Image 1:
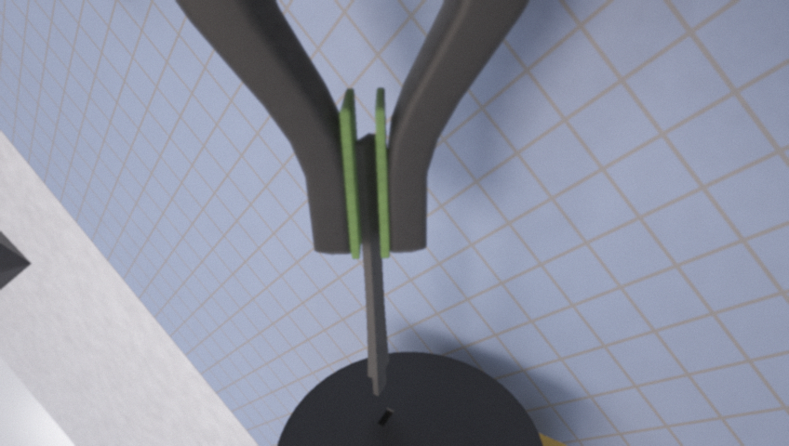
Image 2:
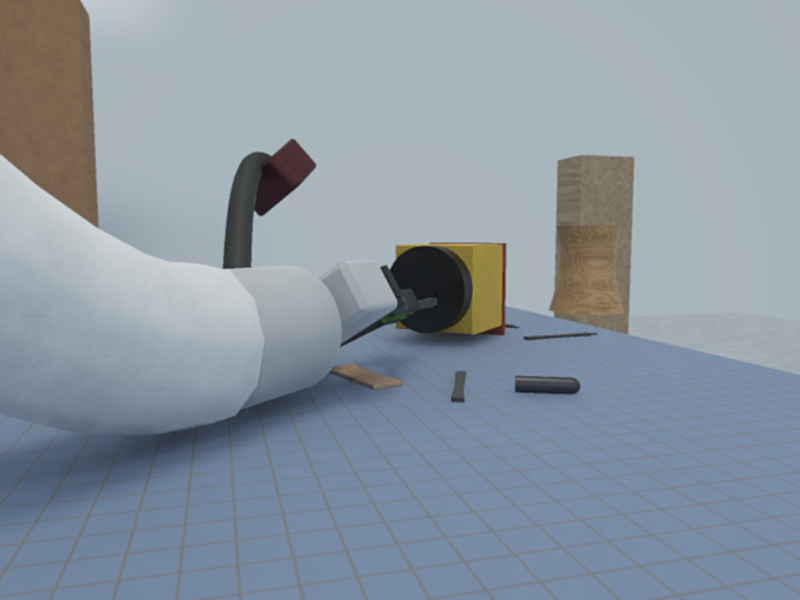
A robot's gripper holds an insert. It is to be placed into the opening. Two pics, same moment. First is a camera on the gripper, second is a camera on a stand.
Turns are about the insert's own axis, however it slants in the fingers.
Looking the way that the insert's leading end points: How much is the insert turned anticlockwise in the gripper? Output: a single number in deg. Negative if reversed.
-26.8

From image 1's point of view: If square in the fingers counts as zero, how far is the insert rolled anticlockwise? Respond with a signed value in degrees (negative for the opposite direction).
-26.8

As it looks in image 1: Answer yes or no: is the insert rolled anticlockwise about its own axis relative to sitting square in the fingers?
no

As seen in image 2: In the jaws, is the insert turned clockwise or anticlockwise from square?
clockwise
